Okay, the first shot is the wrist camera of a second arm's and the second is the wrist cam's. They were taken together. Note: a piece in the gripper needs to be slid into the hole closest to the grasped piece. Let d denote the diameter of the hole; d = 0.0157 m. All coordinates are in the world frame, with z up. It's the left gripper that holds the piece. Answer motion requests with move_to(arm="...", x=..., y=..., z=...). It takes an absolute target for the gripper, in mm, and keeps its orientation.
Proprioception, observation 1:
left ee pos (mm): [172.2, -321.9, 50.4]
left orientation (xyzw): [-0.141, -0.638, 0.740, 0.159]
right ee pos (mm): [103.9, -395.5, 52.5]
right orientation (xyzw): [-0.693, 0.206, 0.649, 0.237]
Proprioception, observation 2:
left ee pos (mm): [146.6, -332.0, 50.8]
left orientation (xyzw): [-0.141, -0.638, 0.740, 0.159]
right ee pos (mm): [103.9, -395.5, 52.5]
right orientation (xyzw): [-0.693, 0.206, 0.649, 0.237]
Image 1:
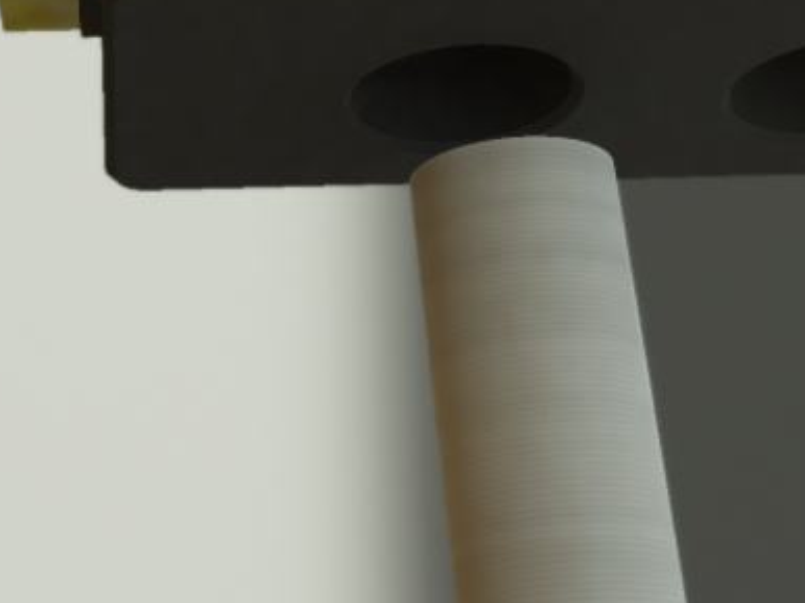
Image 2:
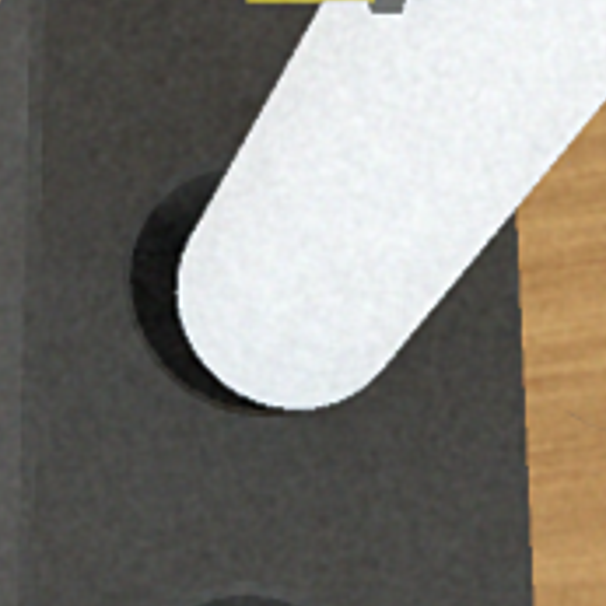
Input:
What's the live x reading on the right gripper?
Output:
103.9
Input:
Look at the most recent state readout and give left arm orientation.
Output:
[-0.141, -0.638, 0.740, 0.159]
